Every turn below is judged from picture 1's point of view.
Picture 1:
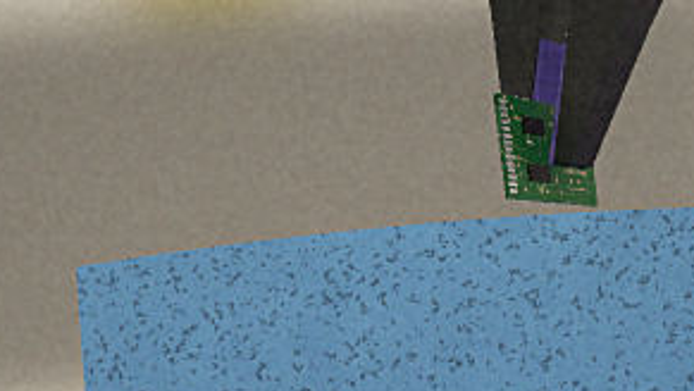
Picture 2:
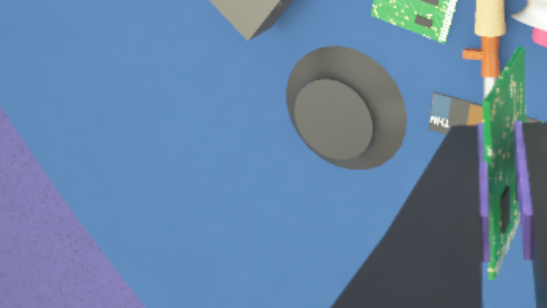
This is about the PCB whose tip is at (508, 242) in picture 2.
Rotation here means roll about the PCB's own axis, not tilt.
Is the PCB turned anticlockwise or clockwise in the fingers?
Anticlockwise
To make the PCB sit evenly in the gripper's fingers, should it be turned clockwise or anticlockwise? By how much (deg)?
18° clockwise
